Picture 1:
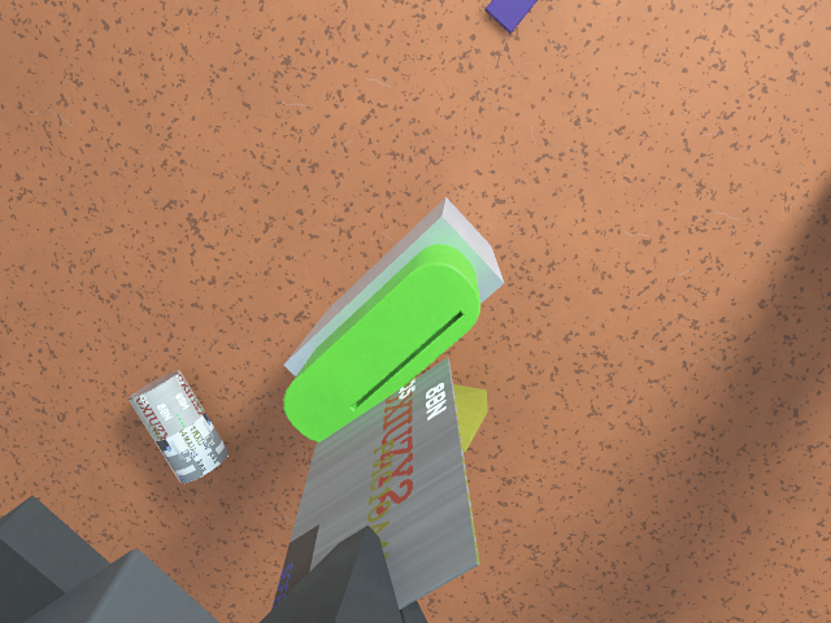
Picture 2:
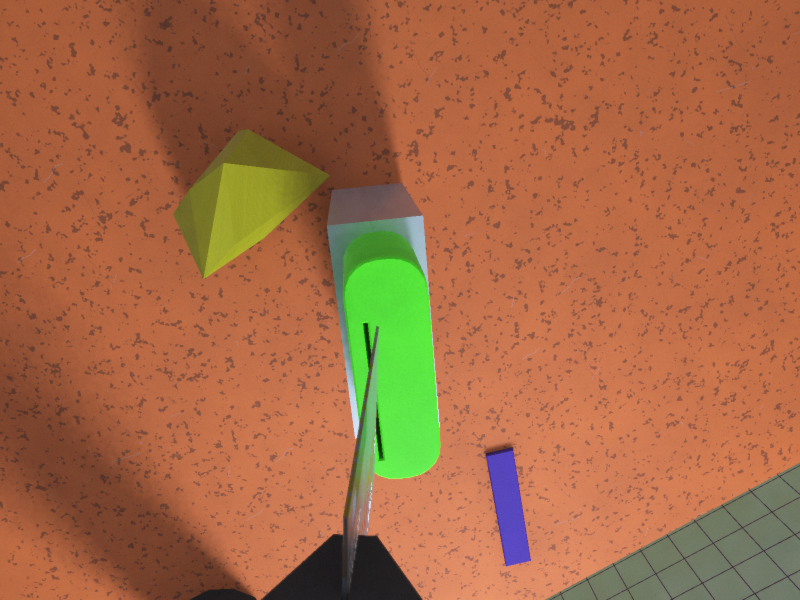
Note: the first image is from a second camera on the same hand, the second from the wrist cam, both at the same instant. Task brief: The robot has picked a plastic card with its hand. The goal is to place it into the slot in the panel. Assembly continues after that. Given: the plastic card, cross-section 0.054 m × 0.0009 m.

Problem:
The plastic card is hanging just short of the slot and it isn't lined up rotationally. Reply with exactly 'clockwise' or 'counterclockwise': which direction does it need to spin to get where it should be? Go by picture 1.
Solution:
counterclockwise
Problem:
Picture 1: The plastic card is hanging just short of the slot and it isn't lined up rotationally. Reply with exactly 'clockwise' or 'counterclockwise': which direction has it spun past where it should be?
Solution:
clockwise
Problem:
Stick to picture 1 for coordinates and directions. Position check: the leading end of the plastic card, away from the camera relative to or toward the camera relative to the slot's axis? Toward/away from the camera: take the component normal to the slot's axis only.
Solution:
Away
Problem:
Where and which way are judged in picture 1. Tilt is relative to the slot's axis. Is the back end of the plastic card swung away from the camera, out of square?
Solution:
Yes
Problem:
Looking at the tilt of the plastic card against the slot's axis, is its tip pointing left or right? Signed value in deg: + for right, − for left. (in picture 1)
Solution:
-5.4
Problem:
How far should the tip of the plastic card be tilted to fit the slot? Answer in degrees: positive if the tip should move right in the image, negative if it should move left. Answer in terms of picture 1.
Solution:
+5.4°
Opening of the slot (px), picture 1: (405, 362)
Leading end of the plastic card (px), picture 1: (380, 402)
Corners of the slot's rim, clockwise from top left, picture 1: (352, 406), (458, 313), (461, 316), (355, 409)
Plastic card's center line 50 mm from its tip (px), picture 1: (371, 504)
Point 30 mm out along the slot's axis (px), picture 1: (397, 397)
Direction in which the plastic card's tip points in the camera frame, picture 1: [-0.01, -0.35, 0.94]
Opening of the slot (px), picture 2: (373, 394)
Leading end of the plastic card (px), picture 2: (375, 405)
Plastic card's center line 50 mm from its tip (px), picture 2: (361, 509)
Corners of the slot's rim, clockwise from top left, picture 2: (363, 325), (367, 325), (383, 457), (379, 458)
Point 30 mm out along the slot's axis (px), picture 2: (377, 439)
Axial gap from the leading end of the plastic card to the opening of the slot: 23 mm
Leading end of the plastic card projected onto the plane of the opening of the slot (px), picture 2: (372, 373)
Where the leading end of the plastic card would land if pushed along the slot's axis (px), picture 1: (388, 376)
